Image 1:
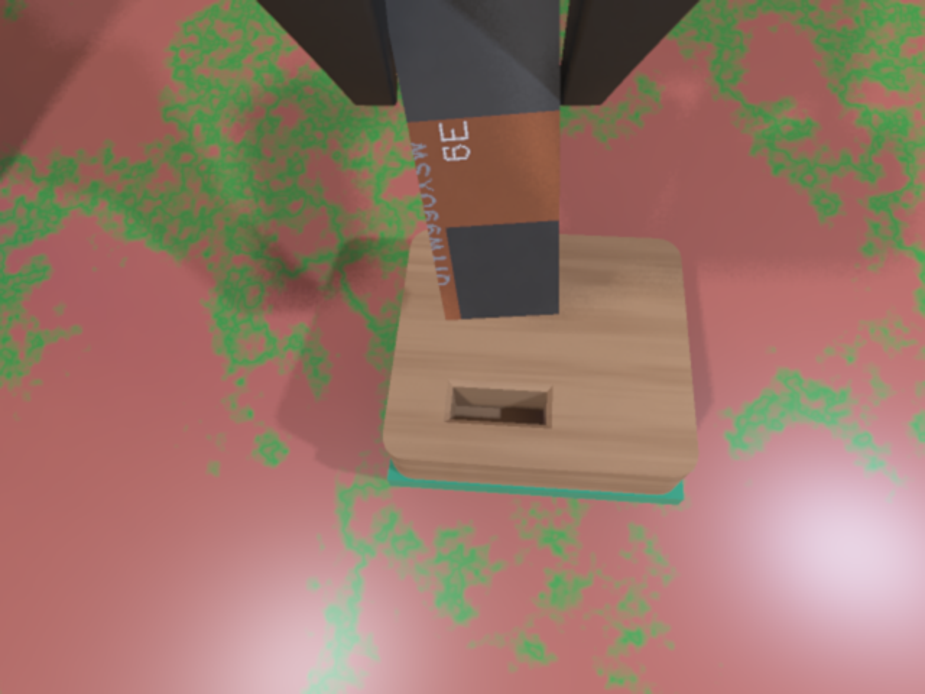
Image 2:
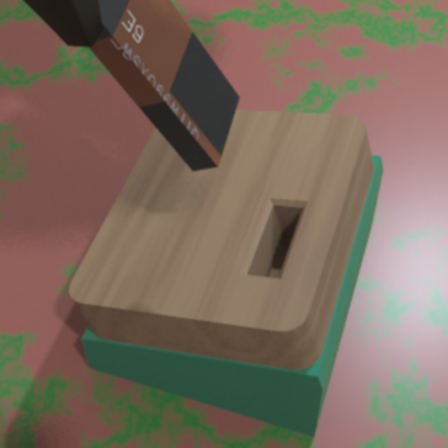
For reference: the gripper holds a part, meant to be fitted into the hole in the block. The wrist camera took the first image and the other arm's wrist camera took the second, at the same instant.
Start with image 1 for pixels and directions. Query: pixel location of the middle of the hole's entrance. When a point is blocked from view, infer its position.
[498, 403]
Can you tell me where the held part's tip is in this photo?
[502, 306]
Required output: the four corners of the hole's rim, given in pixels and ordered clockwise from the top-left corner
[452, 384], [547, 389], [546, 423], [449, 417]
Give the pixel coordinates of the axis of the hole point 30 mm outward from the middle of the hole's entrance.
[499, 356]
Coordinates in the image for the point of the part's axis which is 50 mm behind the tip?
[481, 91]
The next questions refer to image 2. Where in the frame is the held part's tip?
[218, 134]
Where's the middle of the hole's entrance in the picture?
[274, 237]
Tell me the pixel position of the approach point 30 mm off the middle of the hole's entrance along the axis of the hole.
[251, 168]
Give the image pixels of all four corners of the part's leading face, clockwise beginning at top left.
[217, 104], [238, 100], [218, 167], [195, 170]
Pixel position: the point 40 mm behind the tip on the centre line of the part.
[135, 27]
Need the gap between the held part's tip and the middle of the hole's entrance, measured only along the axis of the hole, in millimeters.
42.3 mm
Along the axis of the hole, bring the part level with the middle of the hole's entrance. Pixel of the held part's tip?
[254, 234]
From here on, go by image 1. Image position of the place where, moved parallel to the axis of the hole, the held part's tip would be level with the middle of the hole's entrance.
[500, 381]
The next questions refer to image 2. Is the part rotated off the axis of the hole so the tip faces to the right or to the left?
Right
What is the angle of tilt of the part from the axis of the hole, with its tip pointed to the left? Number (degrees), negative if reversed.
-14
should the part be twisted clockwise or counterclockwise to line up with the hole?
clockwise
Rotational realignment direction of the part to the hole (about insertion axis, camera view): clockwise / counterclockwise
clockwise
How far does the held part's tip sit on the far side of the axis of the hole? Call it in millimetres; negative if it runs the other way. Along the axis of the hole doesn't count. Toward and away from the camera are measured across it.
+3.8
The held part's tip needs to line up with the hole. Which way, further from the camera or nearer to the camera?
Nearer
